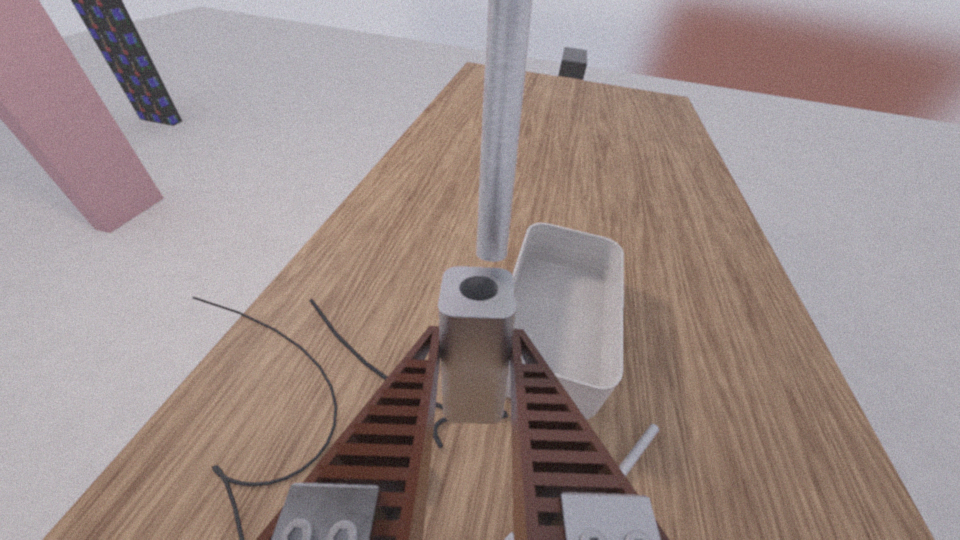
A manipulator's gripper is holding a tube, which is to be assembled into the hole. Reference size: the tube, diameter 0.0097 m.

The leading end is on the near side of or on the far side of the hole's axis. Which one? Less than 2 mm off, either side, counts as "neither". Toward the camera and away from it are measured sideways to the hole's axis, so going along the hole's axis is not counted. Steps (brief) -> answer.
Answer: Leading end at (491, 253), hole at (478, 287)
Gap along the axis ≈ 4.5 mm
Pushed straight in, it lands at (490, 265)
Its miss has a component of 23.1 px to the far side
Scale that way ≈ 1.96 px/mm
Offset = 23.1 / 1.96 = 11.8 mm
Answer: Far side
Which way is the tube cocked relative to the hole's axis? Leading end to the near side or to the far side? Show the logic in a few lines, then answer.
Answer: If it were straight, the tube would be seen about 57° from end-on
It's seen about 59° from end-on
Its back end leans 59 - 57 = 2° to the far side, so its leading end points to the near side
Answer: Near side
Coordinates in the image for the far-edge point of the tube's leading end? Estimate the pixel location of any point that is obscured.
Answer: (491, 245)
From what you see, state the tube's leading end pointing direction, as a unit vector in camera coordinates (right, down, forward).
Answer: [-0.05, 0.85, 0.53]
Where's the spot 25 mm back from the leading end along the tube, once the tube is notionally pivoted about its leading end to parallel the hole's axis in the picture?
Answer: (496, 177)
